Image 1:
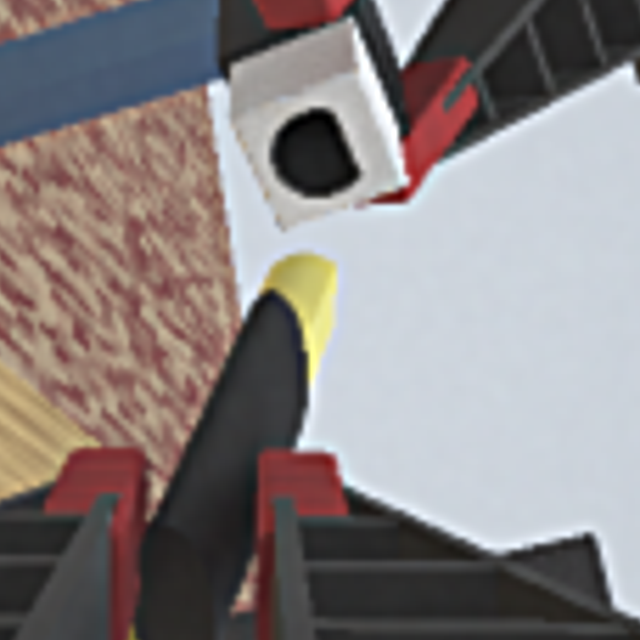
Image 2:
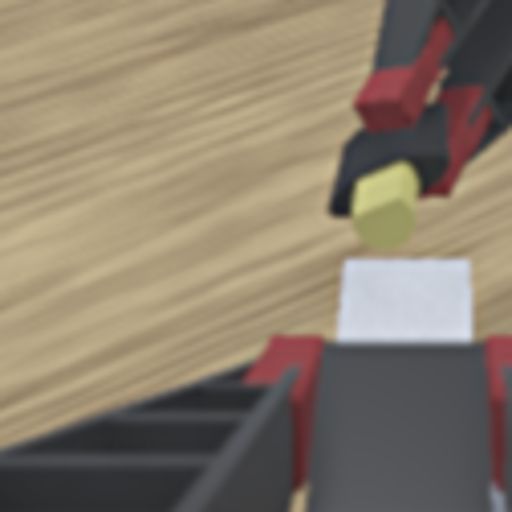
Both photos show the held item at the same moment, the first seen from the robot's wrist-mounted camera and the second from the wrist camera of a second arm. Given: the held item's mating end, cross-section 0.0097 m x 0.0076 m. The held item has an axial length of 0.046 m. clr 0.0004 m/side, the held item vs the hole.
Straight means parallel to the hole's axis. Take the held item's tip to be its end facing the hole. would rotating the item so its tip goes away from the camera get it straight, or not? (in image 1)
yes

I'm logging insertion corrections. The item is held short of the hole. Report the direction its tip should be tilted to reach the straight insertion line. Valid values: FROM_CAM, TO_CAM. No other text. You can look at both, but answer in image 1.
FROM_CAM

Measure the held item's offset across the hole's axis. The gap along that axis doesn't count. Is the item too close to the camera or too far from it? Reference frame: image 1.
Too far

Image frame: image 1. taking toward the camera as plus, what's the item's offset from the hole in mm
-5.1 mm

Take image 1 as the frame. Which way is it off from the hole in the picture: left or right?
Left

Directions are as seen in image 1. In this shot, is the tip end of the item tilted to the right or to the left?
It's tilted to the right.

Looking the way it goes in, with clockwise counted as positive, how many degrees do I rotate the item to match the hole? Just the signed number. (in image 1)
-24

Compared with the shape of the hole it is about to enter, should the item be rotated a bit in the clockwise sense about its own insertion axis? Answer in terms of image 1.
No
